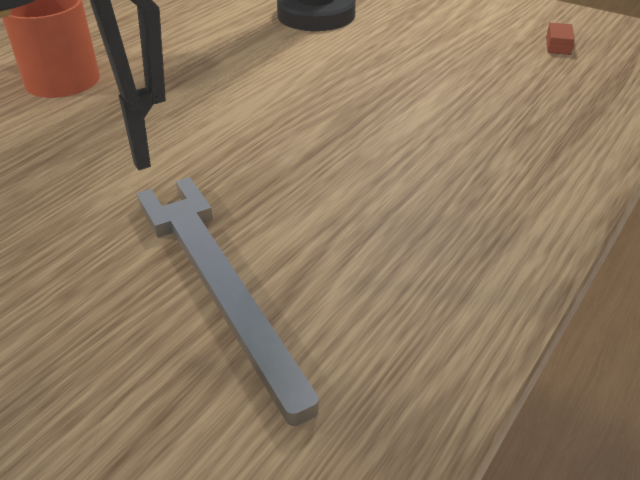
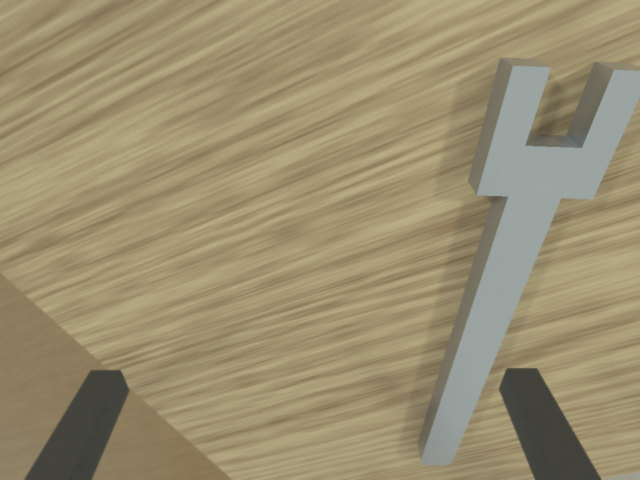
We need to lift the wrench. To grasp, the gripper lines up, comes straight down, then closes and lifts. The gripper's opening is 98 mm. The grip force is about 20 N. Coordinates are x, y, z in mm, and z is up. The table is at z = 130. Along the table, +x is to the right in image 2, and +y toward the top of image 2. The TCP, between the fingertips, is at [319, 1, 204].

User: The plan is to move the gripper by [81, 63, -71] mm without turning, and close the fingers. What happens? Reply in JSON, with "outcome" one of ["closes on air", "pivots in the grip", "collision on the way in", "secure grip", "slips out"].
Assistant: {"outcome": "pivots in the grip"}

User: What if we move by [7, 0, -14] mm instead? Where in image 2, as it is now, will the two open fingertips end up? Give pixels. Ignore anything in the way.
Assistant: [167, 339] and [508, 338]

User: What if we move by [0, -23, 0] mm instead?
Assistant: [146, 431] and [482, 430]

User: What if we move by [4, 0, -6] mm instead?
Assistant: [149, 361] and [509, 359]

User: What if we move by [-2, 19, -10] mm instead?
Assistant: [113, 302] and [498, 300]
